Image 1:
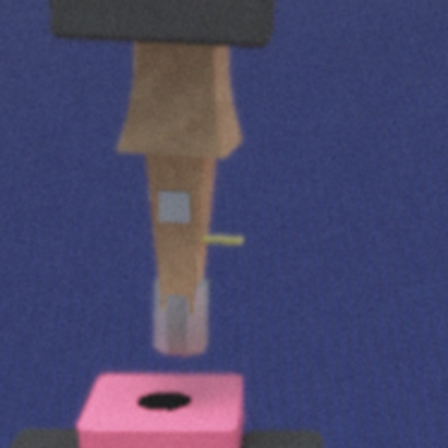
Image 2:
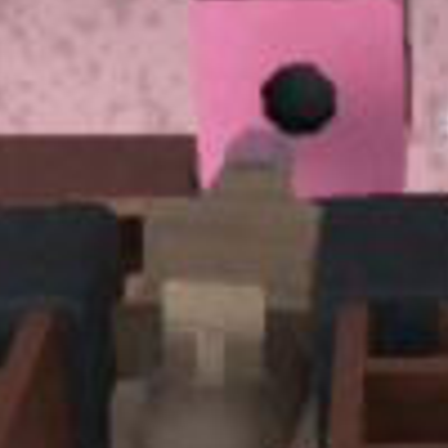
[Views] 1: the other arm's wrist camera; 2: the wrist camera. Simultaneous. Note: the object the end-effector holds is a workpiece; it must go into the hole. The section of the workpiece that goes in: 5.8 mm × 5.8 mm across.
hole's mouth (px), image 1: [164, 401]
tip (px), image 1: [181, 347]
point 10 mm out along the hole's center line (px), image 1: [160, 322]
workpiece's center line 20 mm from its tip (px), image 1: [182, 171]
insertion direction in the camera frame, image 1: [0.00, 0.89, 0.45]
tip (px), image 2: [260, 157]
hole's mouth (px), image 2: [298, 99]
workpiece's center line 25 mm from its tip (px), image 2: [238, 281]
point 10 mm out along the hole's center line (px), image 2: [289, 136]
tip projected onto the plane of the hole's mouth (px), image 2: [268, 128]
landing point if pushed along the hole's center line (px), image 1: [183, 409]
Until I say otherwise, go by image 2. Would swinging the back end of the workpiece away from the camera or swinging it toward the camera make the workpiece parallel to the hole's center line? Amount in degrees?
2° toward
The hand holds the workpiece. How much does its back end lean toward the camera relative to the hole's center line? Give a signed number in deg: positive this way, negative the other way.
-2
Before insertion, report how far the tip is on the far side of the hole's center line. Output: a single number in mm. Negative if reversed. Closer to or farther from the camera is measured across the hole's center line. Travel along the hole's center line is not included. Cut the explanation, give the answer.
+3.4
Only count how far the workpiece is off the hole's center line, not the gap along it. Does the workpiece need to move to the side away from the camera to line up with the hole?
No
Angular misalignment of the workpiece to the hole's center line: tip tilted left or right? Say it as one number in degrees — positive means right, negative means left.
-2
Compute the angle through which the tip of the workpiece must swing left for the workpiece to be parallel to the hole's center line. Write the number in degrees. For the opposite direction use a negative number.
-2
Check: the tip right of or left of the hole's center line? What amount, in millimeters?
1.9 mm left
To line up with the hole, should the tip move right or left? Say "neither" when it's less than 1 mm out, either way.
right
